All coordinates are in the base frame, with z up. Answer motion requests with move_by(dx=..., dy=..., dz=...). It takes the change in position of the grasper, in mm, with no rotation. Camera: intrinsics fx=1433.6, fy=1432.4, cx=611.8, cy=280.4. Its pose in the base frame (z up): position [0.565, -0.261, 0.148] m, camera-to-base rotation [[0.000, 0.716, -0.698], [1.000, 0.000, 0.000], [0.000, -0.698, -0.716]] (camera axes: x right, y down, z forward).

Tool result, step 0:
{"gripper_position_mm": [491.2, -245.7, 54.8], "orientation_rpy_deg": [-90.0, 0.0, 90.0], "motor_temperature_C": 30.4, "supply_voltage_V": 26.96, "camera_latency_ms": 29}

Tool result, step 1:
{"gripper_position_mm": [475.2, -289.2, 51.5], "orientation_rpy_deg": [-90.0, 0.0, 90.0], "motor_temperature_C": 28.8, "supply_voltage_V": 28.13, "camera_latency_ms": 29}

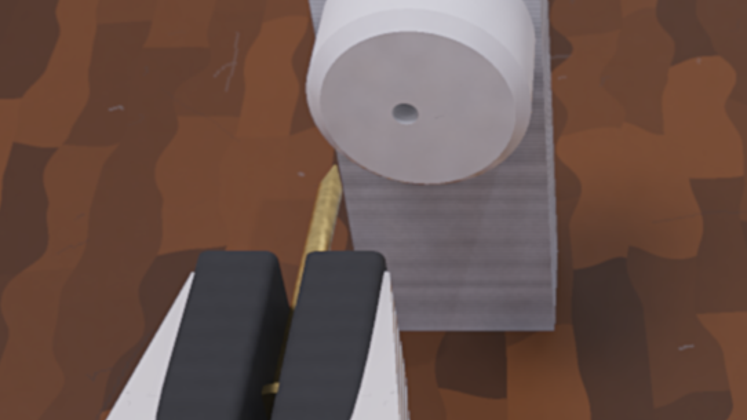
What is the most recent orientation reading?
[-90.0, 0.0, 90.0]
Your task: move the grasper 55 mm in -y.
move_by(dx=0.0, dy=-55.0, dz=0.0)
